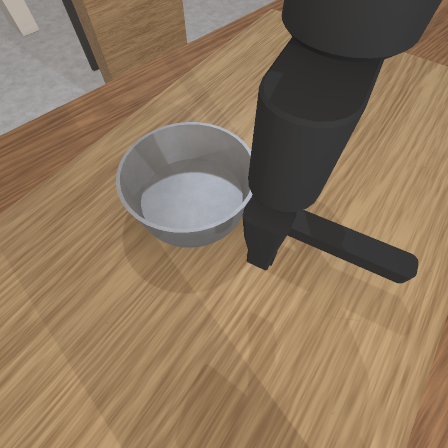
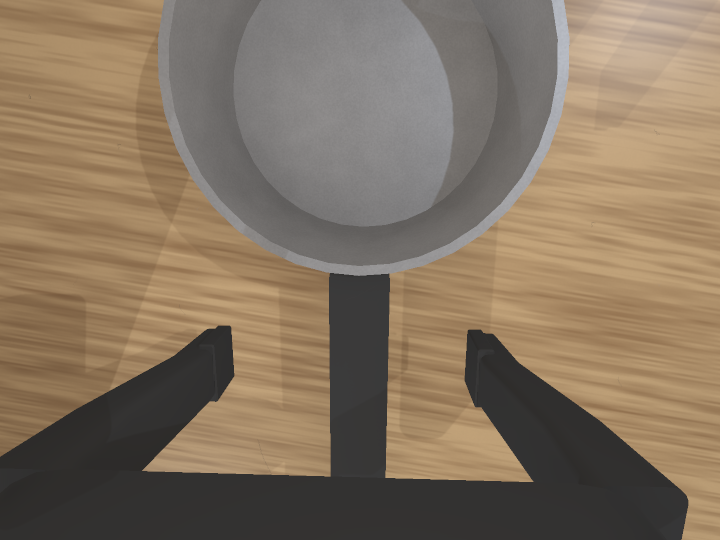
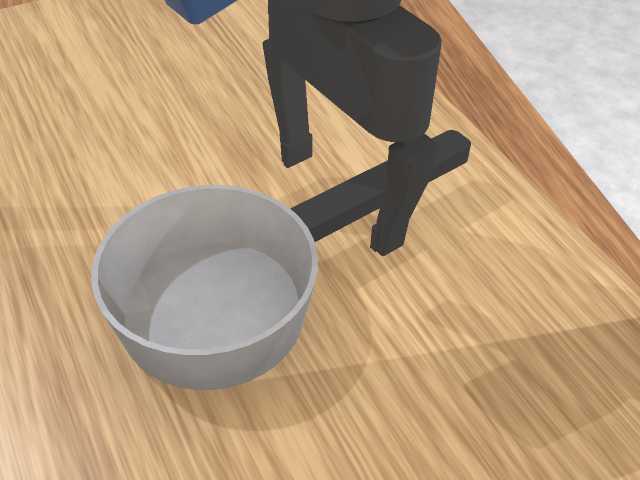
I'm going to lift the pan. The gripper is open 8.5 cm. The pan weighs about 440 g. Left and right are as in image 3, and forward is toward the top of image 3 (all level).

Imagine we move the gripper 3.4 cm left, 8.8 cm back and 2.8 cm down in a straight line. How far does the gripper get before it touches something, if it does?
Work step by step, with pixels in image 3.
Path of the gripper's tip: [339, 199] to [281, 340]
Height above the table: 4.6 cm to 1.8 cm
After 3.0 cm, a finger hits the pan at [269, 196].
Answer: About 3.0 cm
